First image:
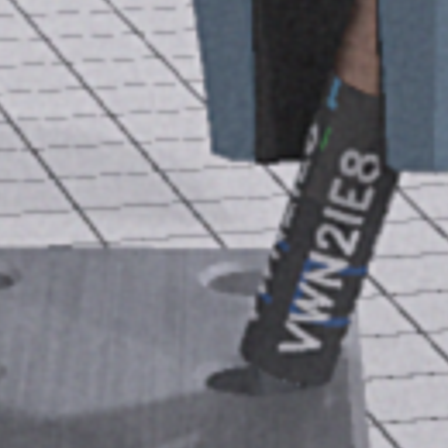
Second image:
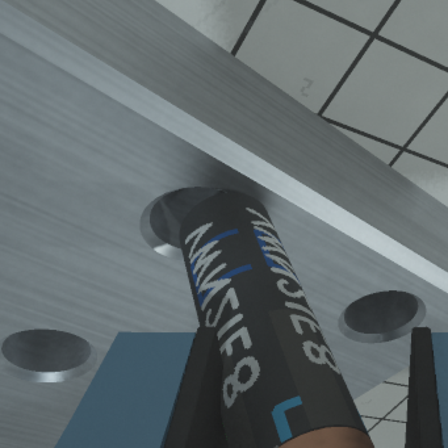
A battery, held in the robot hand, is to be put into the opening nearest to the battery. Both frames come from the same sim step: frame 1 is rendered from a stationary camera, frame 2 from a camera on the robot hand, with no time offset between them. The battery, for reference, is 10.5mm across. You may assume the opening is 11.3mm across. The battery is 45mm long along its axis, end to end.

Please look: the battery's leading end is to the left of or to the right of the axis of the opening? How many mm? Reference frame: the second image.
Right, 3 mm

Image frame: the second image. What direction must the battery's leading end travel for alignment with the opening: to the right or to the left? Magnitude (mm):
Left, 3 mm

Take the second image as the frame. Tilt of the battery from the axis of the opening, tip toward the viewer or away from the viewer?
Away

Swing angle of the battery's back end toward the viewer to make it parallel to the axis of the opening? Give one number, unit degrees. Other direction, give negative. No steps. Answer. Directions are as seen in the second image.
-13

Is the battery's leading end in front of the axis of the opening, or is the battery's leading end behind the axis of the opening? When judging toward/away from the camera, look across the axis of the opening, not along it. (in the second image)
In front

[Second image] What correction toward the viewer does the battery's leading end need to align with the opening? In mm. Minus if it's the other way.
-1

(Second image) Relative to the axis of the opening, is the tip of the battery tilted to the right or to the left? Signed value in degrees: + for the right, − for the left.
-11
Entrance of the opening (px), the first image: x=257, y=374
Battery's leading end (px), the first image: x=284, y=366
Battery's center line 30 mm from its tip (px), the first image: x=371, y=109
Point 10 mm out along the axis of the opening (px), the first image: x=257, y=286
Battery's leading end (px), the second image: x=224, y=228
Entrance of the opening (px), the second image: x=198, y=226
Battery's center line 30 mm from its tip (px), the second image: x=299, y=444
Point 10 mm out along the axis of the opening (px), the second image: x=194, y=296
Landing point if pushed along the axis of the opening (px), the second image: x=225, y=219
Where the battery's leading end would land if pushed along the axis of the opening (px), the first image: x=284, y=379

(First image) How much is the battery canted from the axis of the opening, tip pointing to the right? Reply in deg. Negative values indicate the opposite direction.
-17

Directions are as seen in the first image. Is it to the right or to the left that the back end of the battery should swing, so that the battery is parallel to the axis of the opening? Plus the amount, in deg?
Left, 17 degrees

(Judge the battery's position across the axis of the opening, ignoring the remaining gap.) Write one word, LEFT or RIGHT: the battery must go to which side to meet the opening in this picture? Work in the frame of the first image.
LEFT

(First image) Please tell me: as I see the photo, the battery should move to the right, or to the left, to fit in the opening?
To the left
